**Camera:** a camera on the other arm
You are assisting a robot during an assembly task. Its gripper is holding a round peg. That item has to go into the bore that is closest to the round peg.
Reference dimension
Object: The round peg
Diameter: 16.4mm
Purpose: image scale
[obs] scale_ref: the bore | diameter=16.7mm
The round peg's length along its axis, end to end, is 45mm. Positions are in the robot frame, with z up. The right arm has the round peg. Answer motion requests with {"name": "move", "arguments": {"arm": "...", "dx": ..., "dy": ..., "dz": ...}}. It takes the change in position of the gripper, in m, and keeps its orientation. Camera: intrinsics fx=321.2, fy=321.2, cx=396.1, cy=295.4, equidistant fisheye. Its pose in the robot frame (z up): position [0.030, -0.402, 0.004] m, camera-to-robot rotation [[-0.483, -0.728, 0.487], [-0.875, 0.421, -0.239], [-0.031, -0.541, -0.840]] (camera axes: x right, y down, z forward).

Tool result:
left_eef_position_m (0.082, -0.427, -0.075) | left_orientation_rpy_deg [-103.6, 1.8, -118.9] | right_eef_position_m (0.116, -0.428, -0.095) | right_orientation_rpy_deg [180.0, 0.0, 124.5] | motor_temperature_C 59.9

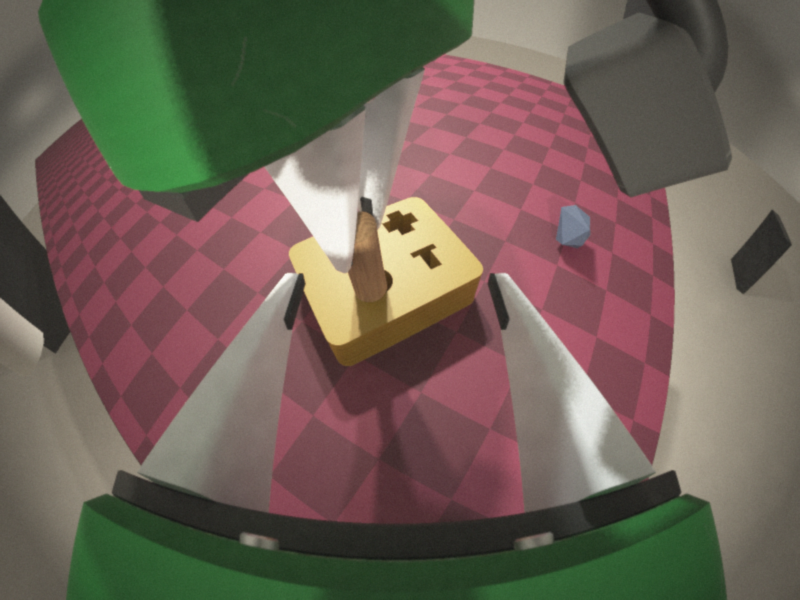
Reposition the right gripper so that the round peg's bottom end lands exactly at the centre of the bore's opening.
{"name": "move", "arguments": {"arm": "right", "dx": 0.003, "dy": -0.005, "dz": -0.002}}
